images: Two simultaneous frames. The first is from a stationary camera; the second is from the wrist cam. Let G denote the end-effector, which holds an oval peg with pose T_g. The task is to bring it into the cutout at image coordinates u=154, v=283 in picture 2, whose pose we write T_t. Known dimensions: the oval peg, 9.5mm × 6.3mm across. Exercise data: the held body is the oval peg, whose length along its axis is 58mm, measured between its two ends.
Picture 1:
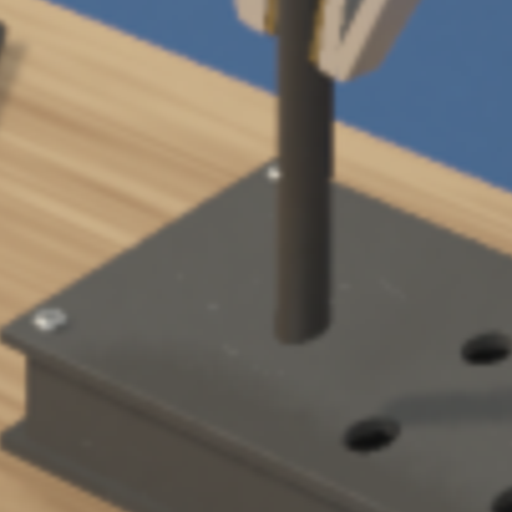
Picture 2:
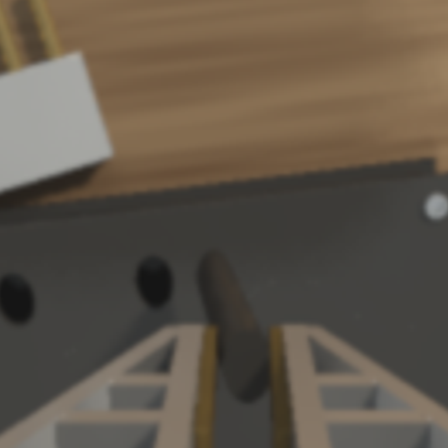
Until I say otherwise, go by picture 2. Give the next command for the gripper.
Swing the oval peg's back end 3 degrees toward the bottom of the picture, pivoting on its tip. Turn it 6 degrees counterclockwise, as seen from its back end. Shift the oval peg 10.0 mm left and 4.7 mm toward the bottom of the picture. Then guide it straight in.
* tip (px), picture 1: (303,328)
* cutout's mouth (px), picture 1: (372,433)
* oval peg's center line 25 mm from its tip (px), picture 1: (304,179)
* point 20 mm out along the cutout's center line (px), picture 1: (378,316)
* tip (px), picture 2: (214,277)
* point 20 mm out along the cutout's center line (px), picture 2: (157,311)
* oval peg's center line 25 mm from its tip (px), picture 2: (226,308)
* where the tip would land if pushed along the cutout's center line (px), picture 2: (208,257)
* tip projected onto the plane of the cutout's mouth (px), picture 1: (299,417)

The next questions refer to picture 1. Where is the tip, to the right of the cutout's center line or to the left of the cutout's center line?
left

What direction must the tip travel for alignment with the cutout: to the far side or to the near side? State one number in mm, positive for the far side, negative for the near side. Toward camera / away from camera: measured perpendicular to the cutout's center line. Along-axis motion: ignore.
-3.1

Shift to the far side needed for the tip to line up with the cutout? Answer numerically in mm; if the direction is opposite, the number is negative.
-3.1
